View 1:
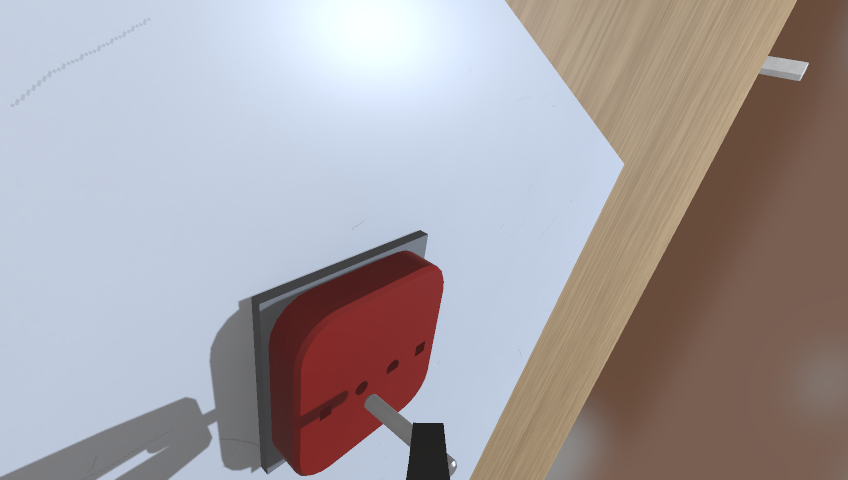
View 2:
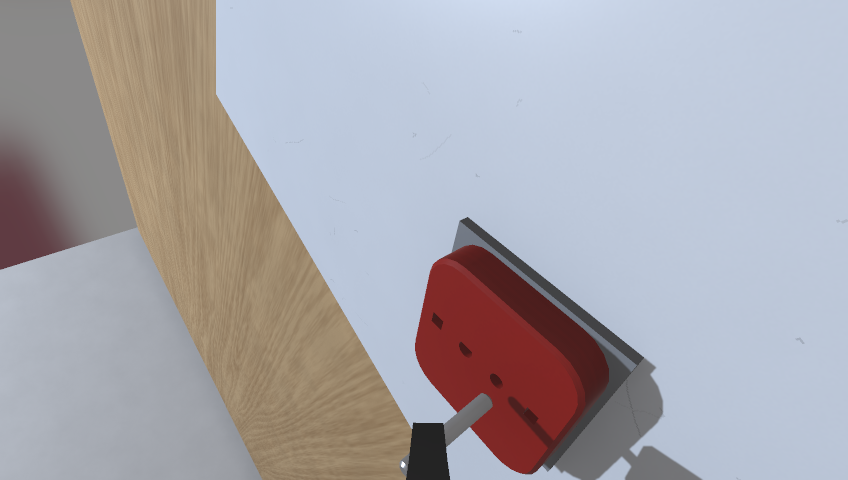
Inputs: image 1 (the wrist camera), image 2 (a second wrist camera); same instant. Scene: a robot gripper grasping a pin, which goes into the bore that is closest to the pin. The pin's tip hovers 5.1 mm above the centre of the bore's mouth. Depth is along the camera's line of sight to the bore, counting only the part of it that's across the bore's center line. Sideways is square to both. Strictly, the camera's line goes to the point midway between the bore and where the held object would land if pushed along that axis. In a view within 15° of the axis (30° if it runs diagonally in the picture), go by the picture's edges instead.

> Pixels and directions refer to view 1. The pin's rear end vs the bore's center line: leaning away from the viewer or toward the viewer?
toward
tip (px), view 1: [369, 399]
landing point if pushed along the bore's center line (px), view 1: [356, 388]
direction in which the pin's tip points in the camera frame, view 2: [0.76, -0.39, 0.52]
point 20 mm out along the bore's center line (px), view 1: [412, 433]
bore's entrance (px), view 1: [361, 388]
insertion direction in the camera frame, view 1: [-0.74, -0.41, 0.53]
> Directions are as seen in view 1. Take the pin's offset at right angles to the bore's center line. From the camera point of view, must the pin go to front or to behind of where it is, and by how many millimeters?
To behind, 2.1 mm
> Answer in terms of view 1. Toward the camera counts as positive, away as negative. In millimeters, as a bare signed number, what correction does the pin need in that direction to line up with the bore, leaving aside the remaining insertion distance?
-2.1
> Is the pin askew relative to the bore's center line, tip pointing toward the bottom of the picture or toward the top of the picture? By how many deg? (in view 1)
1° down
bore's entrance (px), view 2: [496, 381]
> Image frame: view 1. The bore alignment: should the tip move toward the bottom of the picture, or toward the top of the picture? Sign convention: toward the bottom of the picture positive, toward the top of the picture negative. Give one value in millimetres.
-0.9
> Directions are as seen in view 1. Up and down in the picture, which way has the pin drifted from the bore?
Down
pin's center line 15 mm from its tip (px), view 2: [448, 433]
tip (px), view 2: [487, 399]
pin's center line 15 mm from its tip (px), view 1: [408, 433]
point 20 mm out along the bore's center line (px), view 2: [444, 423]
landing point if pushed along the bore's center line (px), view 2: [500, 388]
